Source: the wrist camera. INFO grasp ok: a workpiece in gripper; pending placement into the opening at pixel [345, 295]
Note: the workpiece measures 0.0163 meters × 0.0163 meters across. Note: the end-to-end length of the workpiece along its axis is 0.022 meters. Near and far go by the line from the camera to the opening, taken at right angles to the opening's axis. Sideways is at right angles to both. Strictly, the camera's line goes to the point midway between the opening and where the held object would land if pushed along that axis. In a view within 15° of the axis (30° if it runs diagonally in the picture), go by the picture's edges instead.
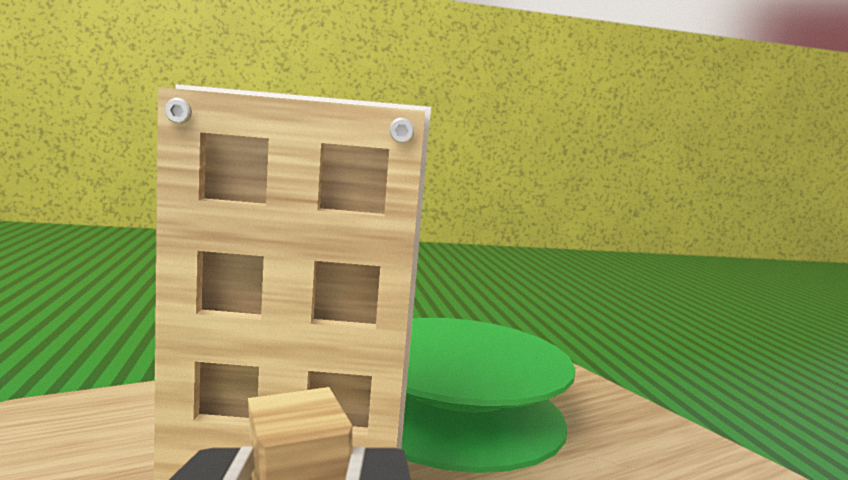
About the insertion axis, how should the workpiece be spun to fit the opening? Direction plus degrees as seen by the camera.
CW 5.0°
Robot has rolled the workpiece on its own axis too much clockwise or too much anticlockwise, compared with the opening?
anticlockwise
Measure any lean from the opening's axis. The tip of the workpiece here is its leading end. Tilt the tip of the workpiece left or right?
Right
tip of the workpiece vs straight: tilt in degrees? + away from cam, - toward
+11.3°
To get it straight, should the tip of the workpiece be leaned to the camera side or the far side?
Lean it 11.3° to the camera side.
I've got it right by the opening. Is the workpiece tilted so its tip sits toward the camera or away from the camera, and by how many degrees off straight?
Tip away from the camera, 11.3°
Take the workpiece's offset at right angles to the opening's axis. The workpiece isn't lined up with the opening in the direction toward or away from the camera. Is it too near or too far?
Too far
